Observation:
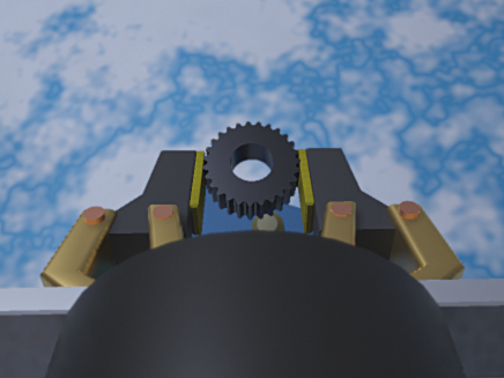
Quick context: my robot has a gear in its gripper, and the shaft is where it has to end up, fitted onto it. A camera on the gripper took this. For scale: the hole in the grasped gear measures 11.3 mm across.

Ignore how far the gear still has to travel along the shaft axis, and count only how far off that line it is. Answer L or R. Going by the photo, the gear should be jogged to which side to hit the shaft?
R

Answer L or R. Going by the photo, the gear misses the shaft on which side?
L

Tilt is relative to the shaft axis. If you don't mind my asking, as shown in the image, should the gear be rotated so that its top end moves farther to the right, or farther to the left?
Its top end should move 7° farther to the left.

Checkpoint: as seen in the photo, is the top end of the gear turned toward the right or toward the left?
right

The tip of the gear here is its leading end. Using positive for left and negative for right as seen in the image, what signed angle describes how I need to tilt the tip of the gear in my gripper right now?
-7°
